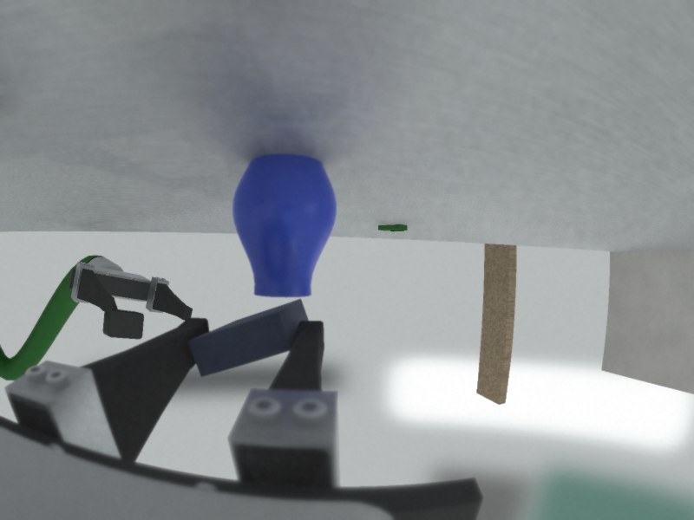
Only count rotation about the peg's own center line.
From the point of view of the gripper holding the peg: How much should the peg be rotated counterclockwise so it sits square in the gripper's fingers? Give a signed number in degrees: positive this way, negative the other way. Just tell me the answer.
-19
